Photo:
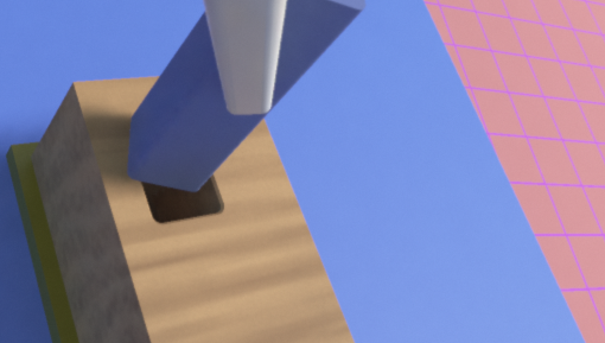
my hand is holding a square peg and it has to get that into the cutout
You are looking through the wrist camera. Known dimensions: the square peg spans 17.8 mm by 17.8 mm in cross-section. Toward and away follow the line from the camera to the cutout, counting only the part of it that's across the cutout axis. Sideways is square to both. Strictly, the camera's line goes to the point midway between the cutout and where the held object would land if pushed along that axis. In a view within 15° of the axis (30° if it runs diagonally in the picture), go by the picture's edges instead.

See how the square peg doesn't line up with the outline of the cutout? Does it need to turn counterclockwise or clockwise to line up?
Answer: counterclockwise
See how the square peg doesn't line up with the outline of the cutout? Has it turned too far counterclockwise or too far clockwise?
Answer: clockwise
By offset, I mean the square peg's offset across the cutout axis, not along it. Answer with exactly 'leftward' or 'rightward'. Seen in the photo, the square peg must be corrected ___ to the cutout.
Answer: rightward
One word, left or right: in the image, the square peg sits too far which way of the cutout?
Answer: left
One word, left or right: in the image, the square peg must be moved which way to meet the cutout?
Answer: right
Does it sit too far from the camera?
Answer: Yes.
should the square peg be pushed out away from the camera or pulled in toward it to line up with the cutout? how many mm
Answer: pulled in toward the camera, 3.1 mm
